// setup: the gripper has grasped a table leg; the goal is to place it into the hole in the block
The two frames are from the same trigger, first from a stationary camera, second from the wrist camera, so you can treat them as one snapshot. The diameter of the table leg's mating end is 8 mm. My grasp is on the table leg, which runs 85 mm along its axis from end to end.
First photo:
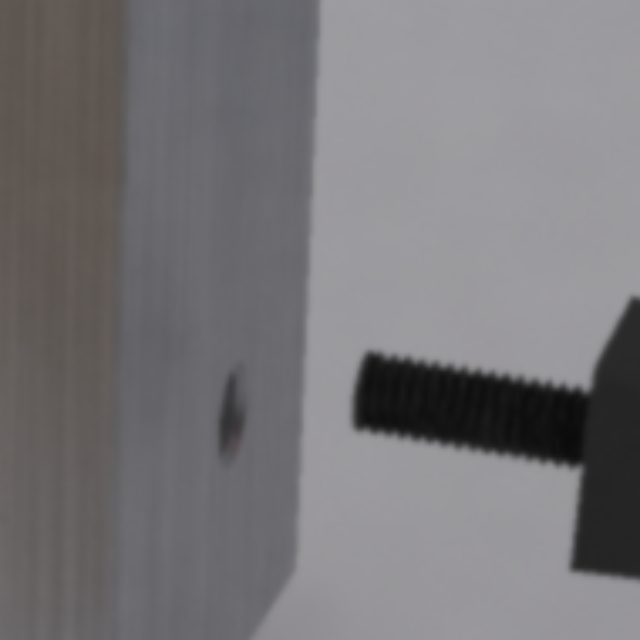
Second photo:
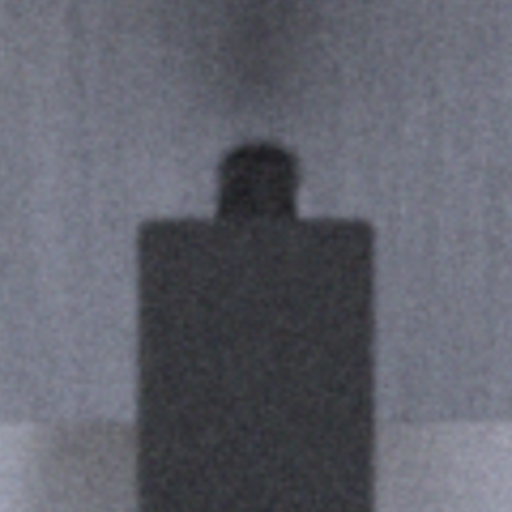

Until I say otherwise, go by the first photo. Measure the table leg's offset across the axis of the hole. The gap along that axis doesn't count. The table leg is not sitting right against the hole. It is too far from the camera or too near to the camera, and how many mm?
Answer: Too near to the camera, by 2.0 mm.
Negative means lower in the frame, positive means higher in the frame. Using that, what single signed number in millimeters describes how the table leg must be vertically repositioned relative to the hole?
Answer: -3.9 mm
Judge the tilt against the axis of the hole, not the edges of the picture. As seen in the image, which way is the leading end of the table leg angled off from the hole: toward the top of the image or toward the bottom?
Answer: top
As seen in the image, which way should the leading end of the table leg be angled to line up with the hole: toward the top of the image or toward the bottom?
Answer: bottom
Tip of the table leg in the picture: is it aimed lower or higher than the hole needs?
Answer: higher
